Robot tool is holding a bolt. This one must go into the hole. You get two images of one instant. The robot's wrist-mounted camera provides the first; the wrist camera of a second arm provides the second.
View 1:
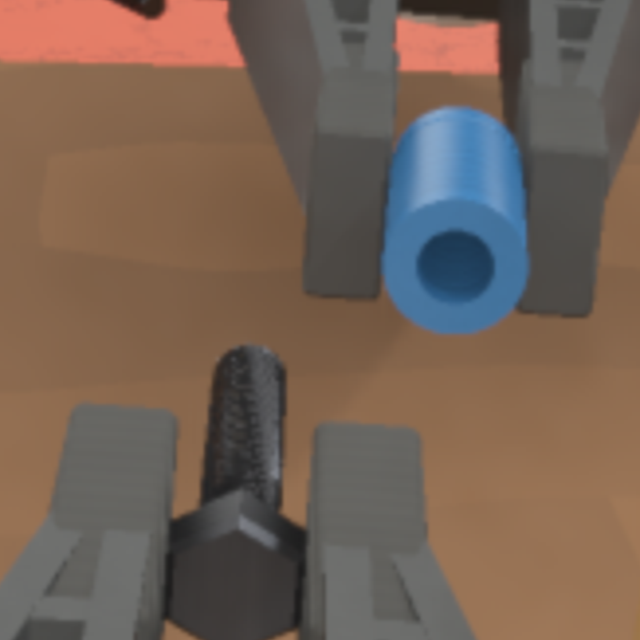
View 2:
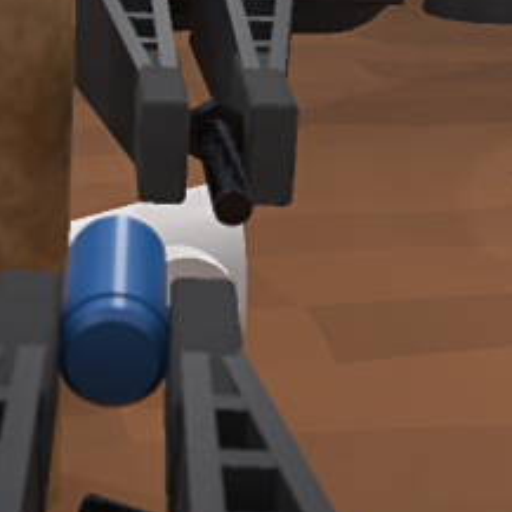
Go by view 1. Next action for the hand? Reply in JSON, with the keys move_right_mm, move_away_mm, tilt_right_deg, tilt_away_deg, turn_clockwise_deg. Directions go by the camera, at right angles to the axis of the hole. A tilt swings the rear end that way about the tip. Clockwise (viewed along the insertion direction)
{"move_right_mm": 13.3, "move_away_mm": -1.7, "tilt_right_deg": -3, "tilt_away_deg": 0, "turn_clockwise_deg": 0}
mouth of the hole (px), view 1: x=455, y=267
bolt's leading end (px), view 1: x=249, y=377
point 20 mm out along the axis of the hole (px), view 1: x=454, y=369
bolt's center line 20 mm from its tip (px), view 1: x=240, y=507
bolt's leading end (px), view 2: x=233, y=208
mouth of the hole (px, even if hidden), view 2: x=117, y=261
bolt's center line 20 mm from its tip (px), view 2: x=219, y=153
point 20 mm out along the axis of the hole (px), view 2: x=120, y=194
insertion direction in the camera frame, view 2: [0.02, 0.36, -0.93]
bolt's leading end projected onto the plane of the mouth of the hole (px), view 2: x=242, y=278
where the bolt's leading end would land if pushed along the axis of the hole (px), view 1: x=270, y=270
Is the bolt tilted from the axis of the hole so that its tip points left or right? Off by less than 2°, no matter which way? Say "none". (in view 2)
right
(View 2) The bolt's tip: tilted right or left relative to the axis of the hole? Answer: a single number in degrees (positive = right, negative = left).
2.6
